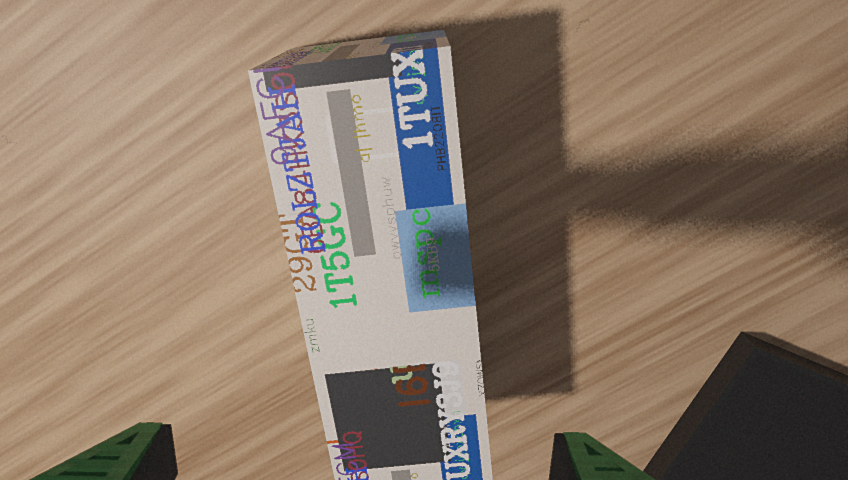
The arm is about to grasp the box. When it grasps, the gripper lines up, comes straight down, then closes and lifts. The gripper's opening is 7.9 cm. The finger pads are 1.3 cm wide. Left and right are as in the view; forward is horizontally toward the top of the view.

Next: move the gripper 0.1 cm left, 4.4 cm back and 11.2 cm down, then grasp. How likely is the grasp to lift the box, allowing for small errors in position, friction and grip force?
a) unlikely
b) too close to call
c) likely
c
